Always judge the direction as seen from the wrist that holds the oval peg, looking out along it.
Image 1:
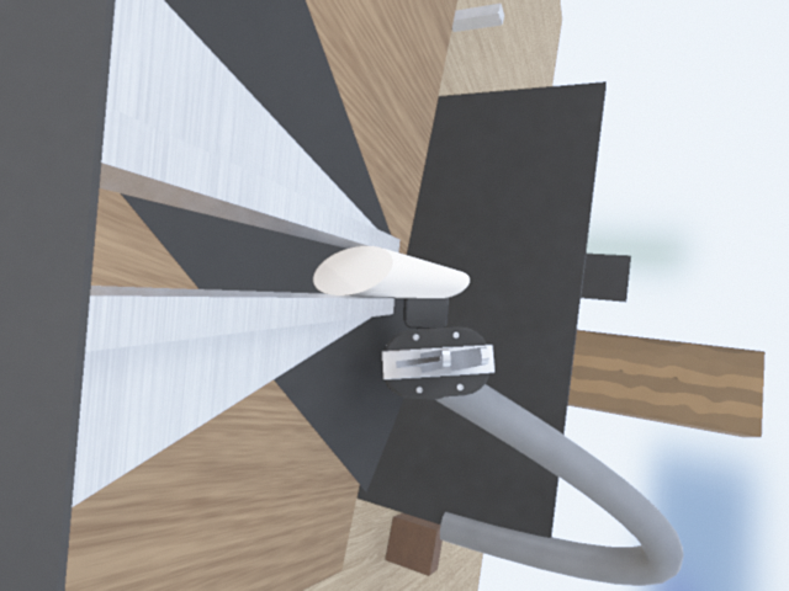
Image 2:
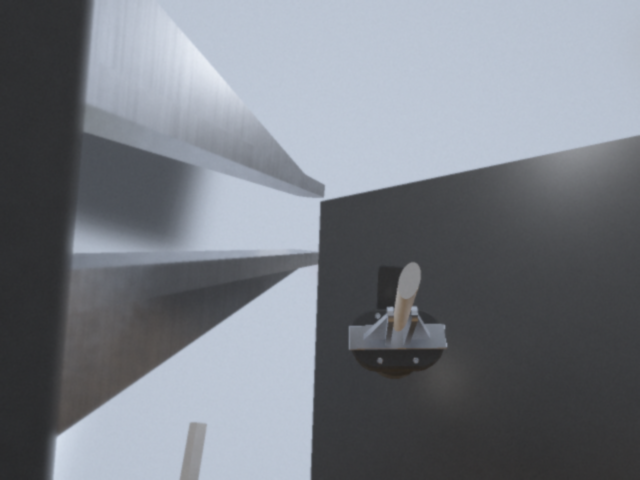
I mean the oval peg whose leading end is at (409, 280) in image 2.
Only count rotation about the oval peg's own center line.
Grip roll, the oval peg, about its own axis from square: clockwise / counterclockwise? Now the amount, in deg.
counterclockwise, 20°
